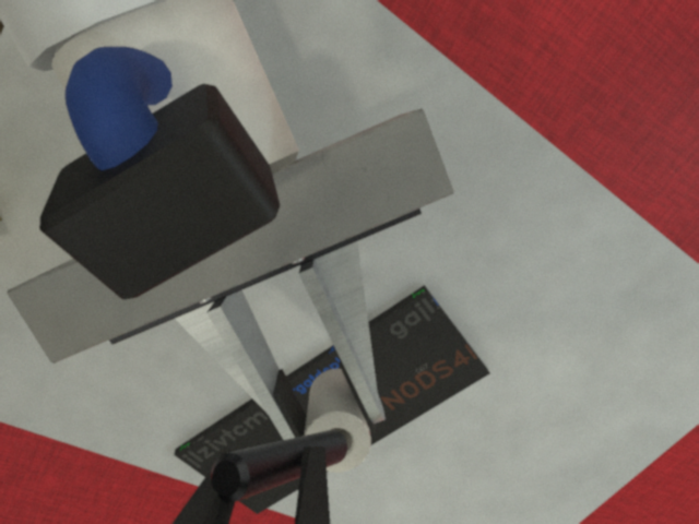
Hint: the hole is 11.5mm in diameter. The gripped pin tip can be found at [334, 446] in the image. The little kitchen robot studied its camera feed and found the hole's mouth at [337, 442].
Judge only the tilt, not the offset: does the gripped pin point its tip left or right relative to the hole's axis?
Right
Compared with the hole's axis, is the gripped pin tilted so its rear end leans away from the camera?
No
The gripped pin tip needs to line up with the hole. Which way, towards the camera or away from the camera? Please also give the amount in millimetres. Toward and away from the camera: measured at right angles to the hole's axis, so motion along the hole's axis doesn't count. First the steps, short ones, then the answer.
Tip at [334, 446], hole at [337, 442]
Gap along the axis ≈ 14.0 mm
Pushed straight in, it lands at [334, 424]
Its miss has a component of 18.0 px towards the camera
Scale that way ≈ 2.41 px/mm
Offset = 18.0 / 2.41 = 7.5 mm
=> 7.5 mm away
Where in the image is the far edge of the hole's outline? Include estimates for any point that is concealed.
[337, 456]
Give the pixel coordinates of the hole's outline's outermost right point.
[352, 443]
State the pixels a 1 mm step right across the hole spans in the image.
2.7
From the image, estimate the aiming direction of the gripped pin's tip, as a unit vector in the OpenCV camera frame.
[0.40, 0.20, 0.90]
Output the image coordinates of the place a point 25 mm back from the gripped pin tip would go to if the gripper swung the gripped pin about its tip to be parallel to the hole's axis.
[333, 493]
